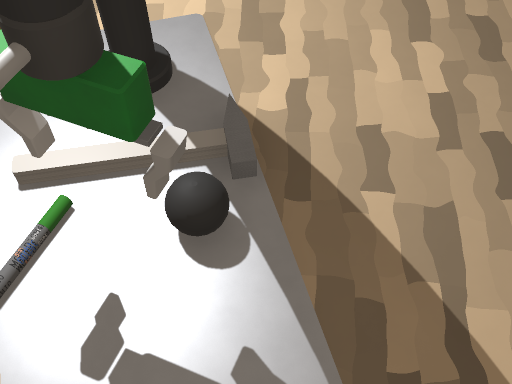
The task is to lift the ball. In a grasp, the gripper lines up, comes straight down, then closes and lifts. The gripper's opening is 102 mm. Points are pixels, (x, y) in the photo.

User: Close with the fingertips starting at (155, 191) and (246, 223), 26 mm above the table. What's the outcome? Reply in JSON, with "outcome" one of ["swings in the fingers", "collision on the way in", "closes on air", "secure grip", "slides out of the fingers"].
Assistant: {"outcome": "secure grip"}
